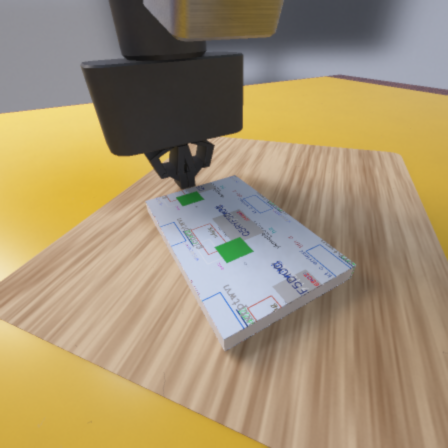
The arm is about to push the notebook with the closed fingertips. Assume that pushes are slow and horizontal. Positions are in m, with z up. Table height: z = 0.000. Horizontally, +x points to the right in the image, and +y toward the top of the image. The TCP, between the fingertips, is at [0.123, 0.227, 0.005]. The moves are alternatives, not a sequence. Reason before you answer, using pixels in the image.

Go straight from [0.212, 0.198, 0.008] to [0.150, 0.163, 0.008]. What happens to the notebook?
Center of mass: [231, 233]
Path: [277, 192] to [207, 217]
Looking along the push, its line passes 0.026 m right of the center of mass.
Pushing on the right turns it counterclockwise.
Answer: It slides, and turns counterclockwise by about 30° (seen from above).

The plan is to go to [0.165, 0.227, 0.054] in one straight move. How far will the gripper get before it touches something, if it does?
Path of the gripper's tip: [184, 183] to [223, 133]
Height above the table: 0.005 m to 0.054 m
Nothing is in the way.
Answer: All the way
